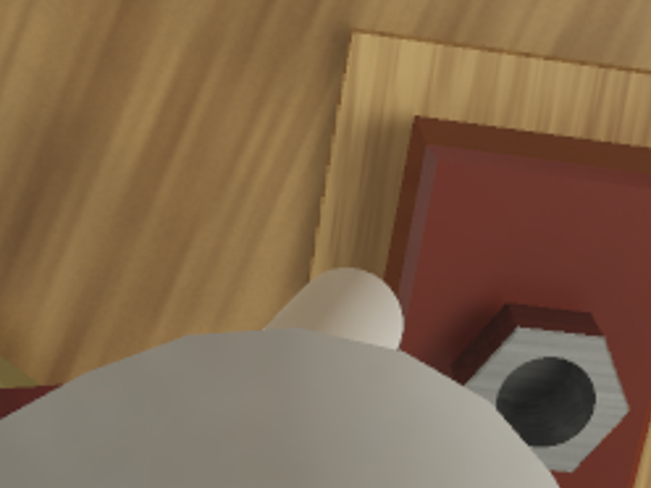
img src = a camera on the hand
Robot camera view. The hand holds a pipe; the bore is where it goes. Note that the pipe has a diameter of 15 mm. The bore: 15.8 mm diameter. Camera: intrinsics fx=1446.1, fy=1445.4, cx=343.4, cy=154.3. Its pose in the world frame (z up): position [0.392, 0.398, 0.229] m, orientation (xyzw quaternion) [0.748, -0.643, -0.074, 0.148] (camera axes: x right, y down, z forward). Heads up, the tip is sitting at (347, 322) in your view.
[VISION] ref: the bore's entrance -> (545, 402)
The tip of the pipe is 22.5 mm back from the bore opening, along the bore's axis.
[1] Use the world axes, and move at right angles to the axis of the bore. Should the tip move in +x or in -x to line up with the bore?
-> -x

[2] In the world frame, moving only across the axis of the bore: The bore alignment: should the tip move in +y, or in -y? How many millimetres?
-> 36.7 mm -y

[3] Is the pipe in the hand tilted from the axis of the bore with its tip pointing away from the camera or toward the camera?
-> away

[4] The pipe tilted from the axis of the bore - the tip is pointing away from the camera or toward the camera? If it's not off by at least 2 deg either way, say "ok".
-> away
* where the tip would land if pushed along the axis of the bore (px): (335, 258)

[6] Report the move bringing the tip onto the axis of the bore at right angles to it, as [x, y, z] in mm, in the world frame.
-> [-19.7, -36.7, 0.0]
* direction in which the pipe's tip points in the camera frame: [0.14, -0.08, 0.99]

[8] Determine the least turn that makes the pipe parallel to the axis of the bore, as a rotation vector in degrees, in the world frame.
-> [15, -11, 0]

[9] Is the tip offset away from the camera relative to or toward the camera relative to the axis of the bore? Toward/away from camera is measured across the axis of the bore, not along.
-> toward

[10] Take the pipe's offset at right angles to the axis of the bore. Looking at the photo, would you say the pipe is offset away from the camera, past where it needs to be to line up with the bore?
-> No
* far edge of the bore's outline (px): (558, 444)

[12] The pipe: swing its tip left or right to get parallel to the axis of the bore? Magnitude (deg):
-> 8 deg left

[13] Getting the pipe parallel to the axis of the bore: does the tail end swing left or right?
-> right
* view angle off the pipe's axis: 14 deg
